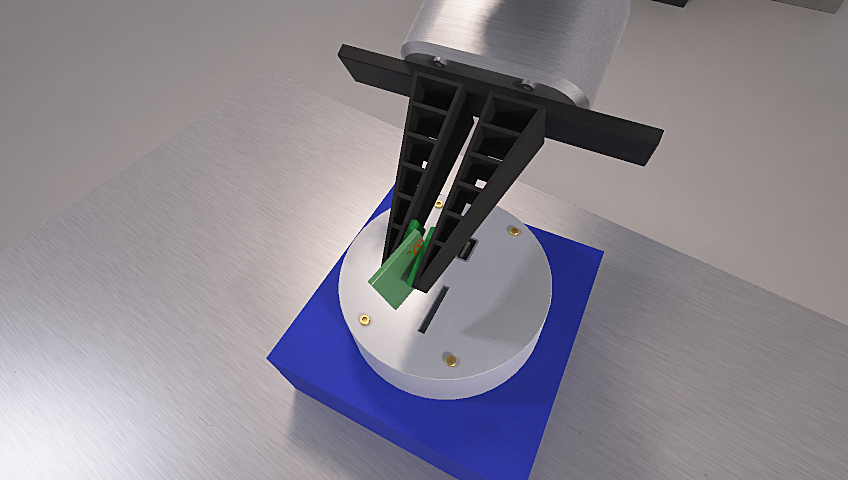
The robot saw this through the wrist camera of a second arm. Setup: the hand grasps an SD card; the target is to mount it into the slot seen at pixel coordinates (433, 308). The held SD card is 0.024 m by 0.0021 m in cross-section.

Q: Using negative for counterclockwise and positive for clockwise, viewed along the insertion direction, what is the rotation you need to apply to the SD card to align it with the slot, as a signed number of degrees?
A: -15°
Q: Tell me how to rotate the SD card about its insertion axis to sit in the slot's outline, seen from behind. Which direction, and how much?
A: Counterclockwise, 15 degrees
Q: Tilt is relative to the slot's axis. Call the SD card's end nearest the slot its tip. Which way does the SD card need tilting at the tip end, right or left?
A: Left
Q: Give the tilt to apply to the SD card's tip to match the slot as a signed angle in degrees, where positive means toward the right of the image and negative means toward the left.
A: -9°
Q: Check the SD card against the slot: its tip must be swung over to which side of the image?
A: Left
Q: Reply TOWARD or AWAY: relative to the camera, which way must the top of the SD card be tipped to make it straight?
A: AWAY
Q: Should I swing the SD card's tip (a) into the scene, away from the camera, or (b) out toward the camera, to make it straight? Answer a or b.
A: b
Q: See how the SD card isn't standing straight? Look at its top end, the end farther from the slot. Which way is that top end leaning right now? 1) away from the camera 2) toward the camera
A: 2
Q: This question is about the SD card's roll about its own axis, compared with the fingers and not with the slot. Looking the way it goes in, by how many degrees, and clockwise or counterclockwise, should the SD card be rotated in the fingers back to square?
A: It should be rotated 15° counterclockwise back to square.
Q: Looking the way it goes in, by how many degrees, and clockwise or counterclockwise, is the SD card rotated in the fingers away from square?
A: It's rotated 15° clockwise away from square.
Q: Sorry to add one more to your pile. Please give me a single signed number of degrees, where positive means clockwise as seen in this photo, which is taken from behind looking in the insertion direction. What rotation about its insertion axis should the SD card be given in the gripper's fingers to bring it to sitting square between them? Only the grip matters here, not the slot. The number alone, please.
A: -15
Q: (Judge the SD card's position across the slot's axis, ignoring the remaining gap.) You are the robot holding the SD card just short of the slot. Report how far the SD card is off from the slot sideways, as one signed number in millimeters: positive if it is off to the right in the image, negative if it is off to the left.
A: -7.1 mm
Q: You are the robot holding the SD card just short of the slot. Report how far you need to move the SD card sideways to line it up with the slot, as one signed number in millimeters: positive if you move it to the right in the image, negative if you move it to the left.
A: +7.1 mm
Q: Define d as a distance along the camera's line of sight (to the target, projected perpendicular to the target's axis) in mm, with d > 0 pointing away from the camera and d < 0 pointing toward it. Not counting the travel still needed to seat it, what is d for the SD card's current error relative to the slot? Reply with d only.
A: -0.8
